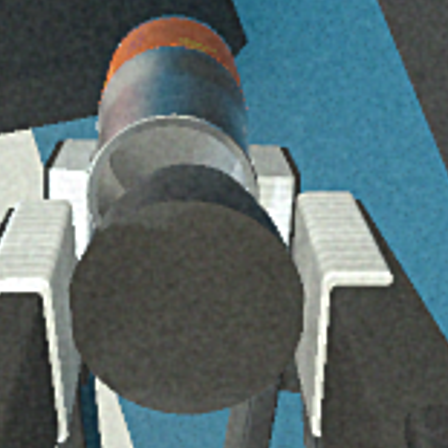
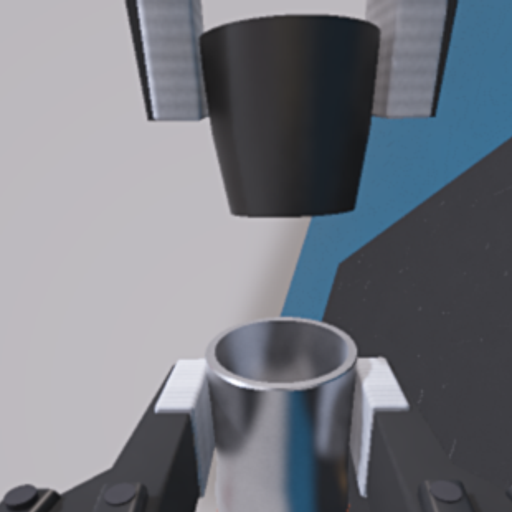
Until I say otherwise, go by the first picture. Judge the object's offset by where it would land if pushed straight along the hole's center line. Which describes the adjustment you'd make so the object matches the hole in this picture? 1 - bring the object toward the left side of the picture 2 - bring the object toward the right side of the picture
1
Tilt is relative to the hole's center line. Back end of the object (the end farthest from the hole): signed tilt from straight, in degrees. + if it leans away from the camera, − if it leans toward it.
-6°
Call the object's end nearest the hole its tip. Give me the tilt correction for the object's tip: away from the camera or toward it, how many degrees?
Toward the camera, 6°
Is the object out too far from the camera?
No
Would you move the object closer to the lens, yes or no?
No
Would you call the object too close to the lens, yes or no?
Yes
